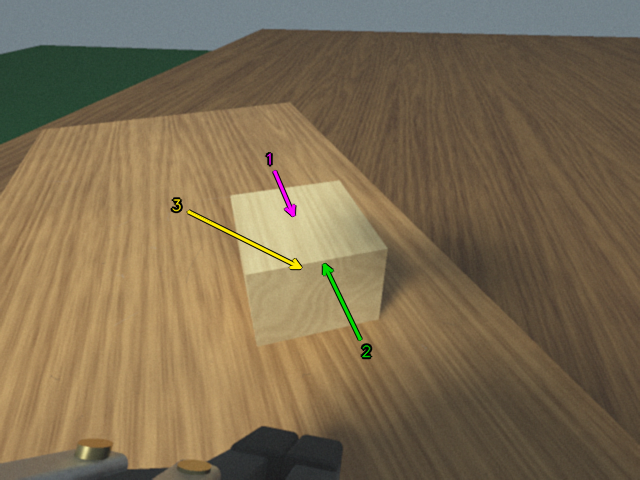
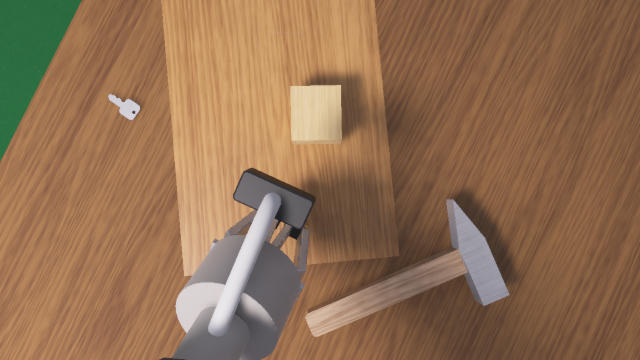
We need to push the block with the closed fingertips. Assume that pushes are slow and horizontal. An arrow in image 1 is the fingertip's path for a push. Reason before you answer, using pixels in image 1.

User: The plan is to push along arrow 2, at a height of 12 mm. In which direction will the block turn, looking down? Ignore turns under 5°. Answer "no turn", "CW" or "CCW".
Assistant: Center of mass: [302, 255]
Path: [360, 339] to [324, 265]
Looking along the push, its line passes 10 mm right of the center of mass.
Pushing on the right turns it counterclockwise.
Answer: CCW
